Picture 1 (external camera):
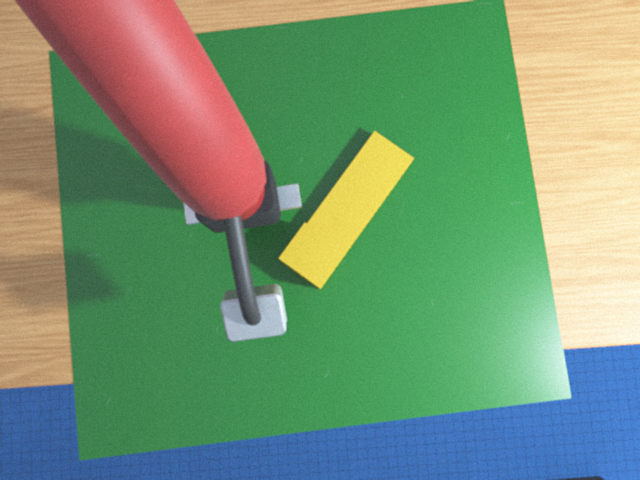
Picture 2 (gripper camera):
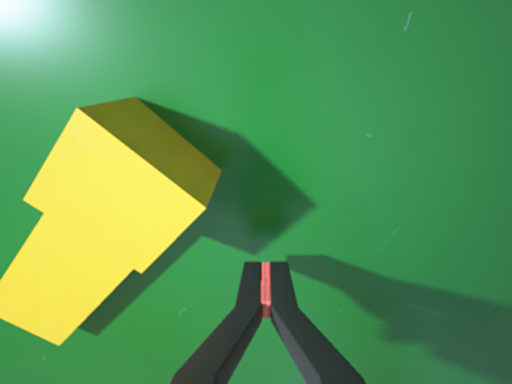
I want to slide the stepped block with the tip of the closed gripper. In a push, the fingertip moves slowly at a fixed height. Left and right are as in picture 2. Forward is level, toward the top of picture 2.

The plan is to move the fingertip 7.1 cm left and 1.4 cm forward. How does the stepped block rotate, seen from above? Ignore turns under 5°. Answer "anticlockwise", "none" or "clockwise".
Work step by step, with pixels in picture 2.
The push goes from (265, 269) to (124, 245).
In picture 2, it goes mostly left.
The center of mass is at (98, 233). Projected to the push's height, it's at (92, 240).
The push's line passes through the center of mass.
Pushing left, through the center of mass, slides it with almost no turn.
Answer: none
